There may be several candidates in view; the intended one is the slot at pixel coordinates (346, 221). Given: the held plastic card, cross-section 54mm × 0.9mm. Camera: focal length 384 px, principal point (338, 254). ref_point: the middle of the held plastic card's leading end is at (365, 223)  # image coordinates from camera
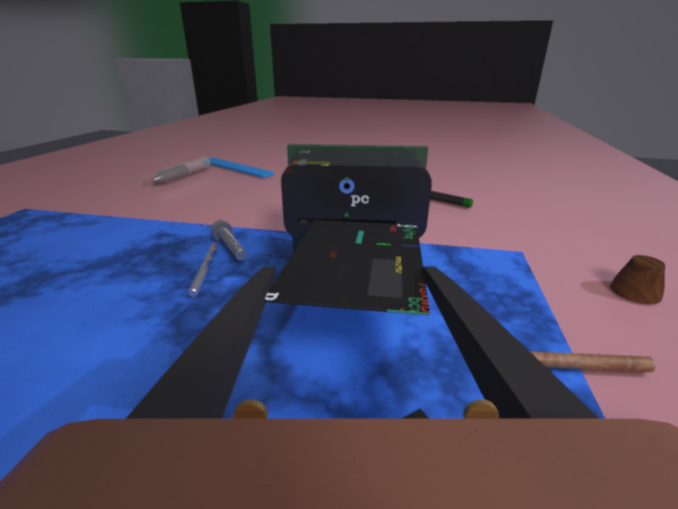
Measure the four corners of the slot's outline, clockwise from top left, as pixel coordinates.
(297, 218), (395, 220), (395, 224), (297, 221)
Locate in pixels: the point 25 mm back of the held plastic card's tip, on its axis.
(360, 240)
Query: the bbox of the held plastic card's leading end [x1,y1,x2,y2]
[317, 219, 414, 226]
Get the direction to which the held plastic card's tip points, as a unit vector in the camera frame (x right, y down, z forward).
[0.14, -0.39, 0.91]
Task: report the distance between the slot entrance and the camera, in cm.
21.6 cm
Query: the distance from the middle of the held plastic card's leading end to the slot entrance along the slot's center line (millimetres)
13
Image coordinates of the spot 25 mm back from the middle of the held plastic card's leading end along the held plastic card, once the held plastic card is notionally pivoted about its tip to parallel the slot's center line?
(365, 243)
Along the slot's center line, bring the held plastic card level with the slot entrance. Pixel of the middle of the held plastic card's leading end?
(364, 214)
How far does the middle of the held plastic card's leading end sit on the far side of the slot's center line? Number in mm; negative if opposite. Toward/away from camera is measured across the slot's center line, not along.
-5
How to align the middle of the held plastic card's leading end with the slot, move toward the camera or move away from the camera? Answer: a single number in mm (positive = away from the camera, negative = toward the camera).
5
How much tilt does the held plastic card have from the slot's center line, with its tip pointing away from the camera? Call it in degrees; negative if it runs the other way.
4
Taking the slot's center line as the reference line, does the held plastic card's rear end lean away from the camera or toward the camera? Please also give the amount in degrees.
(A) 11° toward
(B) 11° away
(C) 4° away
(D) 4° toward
D
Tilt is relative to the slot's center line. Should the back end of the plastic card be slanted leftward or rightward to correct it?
It should be slanted rightward.
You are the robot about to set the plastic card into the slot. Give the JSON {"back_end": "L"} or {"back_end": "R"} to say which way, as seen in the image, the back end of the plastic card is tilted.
{"back_end": "L"}
